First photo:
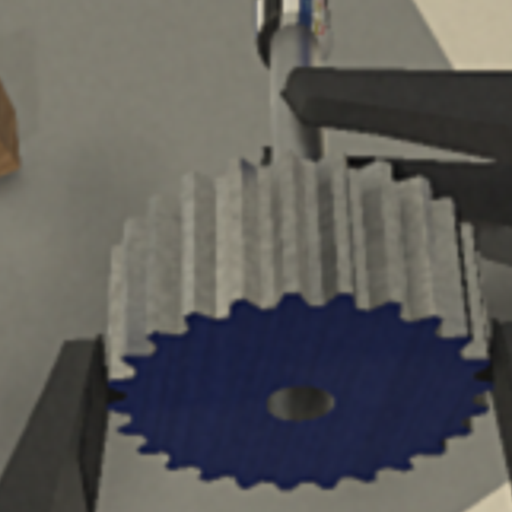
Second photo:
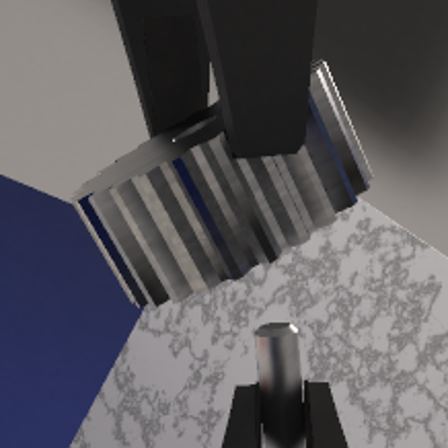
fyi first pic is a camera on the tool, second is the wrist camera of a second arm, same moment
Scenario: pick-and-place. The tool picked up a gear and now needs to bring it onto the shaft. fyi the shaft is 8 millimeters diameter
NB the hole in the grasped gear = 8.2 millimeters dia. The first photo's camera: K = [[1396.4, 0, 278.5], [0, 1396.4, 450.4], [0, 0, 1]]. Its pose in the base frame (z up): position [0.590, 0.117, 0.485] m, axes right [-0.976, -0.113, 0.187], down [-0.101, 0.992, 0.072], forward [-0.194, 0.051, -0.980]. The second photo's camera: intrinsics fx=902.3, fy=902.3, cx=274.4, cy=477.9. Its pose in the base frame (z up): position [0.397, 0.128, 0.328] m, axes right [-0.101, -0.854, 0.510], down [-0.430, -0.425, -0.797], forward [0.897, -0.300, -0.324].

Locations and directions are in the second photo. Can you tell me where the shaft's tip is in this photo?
[275, 325]

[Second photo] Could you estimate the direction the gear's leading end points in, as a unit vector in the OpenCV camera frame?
[0.44, 0.78, 0.45]

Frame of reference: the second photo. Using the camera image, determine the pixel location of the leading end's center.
[248, 235]

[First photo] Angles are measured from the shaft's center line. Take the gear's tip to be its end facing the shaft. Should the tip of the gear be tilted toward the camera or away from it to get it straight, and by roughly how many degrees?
Away from the camera, 22.7°

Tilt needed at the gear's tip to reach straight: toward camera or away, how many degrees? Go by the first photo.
Away, 22.7°

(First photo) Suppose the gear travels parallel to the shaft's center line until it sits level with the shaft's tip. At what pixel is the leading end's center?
[292, 210]

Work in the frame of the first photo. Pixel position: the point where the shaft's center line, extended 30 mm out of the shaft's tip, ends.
[308, 311]

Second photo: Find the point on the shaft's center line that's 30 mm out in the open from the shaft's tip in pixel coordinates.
[259, 148]

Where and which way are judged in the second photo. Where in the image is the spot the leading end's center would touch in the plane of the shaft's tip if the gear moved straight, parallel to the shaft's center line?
[257, 326]

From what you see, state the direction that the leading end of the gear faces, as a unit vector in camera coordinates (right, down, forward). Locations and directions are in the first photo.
[-0.03, -0.88, 0.48]

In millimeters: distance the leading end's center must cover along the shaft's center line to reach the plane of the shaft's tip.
16.1 mm

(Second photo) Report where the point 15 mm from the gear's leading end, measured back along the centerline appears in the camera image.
[207, 154]

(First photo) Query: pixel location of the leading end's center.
[294, 272]

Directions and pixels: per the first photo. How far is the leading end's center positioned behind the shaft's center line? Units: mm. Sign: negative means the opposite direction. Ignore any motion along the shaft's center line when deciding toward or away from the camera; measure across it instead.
3.0

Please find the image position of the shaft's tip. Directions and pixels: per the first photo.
[302, 190]
